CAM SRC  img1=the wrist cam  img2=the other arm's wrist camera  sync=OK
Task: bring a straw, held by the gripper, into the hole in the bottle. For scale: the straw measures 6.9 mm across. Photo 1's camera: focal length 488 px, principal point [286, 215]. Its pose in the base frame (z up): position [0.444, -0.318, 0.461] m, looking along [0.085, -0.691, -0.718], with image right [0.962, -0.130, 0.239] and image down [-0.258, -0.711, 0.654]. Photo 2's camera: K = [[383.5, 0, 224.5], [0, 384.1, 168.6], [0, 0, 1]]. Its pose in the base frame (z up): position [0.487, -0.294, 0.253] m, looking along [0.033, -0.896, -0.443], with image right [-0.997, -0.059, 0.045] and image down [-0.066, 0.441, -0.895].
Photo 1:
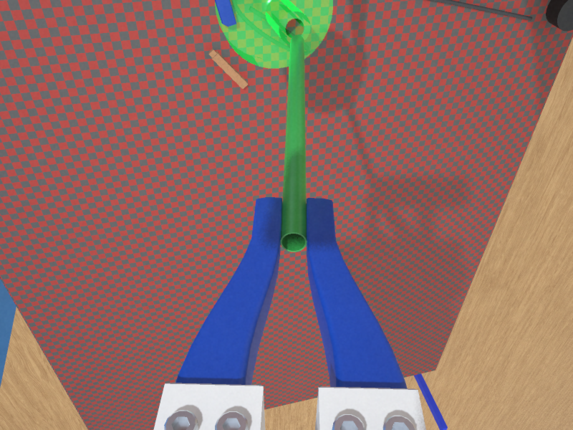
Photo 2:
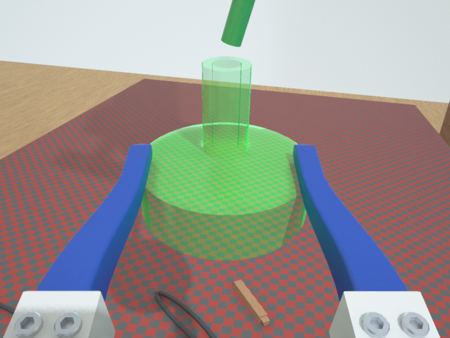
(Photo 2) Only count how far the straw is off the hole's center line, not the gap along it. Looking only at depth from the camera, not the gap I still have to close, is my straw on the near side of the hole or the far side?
It's on the far side.

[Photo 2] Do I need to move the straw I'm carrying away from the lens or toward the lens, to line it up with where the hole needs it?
I need to move it toward the lens.

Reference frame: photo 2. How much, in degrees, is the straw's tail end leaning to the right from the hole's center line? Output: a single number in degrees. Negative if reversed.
16

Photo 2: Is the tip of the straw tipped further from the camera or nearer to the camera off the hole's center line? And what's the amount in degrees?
0°

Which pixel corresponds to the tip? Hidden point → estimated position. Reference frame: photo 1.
[297, 41]

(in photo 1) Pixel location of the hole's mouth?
[294, 28]

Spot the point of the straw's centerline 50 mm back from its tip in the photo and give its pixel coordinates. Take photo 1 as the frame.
[296, 85]

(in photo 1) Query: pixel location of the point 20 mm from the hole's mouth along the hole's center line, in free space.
[306, 40]

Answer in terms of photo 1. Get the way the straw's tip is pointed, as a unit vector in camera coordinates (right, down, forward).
[0.02, -0.63, 0.78]

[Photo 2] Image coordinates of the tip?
[230, 42]

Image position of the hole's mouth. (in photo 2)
[226, 63]

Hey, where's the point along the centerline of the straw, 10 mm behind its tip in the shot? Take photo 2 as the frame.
[240, 11]

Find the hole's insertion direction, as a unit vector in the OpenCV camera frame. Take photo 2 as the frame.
[-0.02, 0.85, 0.53]

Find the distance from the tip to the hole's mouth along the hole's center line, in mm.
5.4 mm

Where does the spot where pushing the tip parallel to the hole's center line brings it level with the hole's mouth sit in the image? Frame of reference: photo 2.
[230, 59]

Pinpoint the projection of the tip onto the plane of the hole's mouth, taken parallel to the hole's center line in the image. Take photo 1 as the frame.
[294, 38]
